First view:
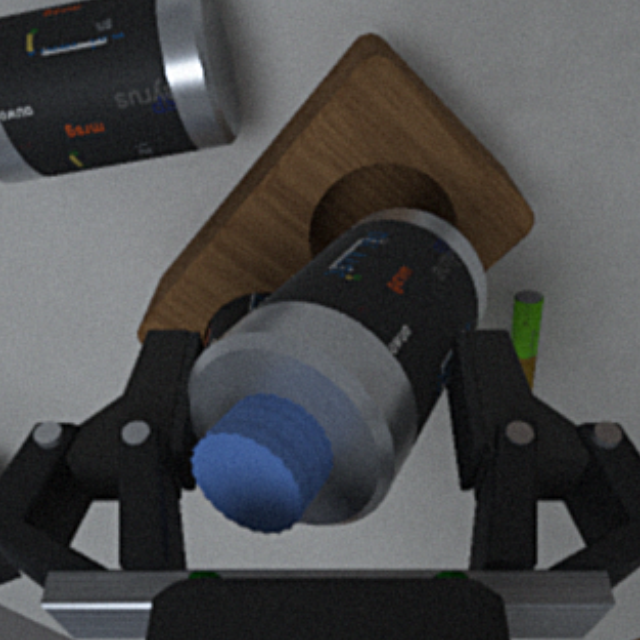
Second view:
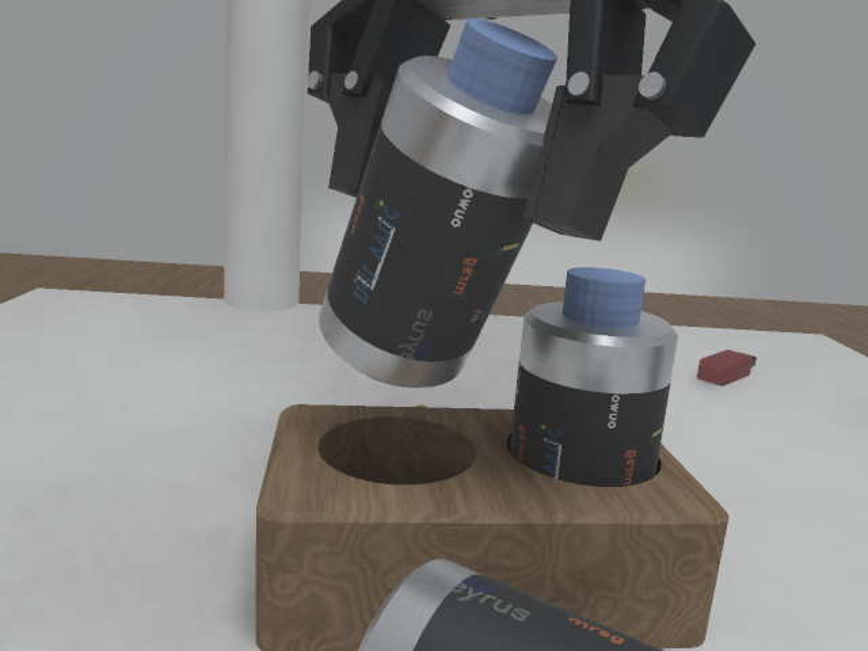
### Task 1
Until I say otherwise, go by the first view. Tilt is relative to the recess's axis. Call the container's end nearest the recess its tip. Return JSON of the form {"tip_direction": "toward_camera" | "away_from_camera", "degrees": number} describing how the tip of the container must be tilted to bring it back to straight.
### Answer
{"tip_direction": "toward_camera", "degrees": 9}
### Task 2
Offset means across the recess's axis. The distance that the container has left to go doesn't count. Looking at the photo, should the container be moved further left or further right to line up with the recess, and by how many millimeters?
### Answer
Further left, 4 mm
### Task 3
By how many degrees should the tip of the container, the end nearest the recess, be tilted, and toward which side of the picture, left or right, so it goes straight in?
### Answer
23° to the left
